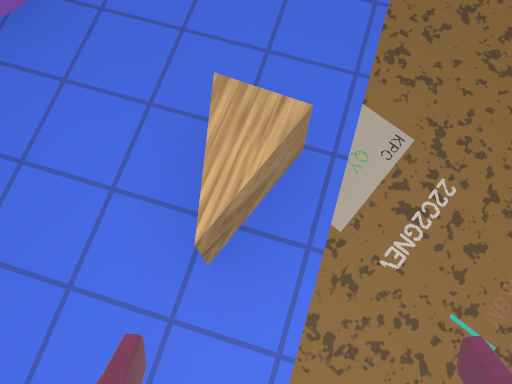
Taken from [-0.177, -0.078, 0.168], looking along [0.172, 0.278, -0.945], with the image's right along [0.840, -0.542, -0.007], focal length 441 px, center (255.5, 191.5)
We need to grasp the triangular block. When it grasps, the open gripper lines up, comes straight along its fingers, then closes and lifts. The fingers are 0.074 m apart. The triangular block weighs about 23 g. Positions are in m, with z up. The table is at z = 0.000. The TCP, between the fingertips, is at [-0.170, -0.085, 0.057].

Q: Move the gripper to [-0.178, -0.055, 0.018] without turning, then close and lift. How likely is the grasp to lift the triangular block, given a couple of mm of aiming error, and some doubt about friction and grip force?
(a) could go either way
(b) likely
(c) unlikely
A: c
